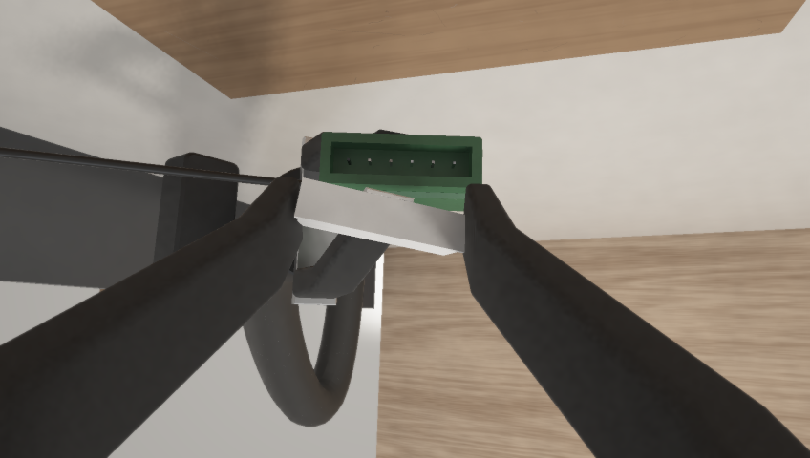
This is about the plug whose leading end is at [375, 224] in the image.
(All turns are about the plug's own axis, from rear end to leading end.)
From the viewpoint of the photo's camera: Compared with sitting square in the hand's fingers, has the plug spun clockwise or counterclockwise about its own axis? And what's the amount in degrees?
Clockwise, 9°
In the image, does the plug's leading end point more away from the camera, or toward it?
Away
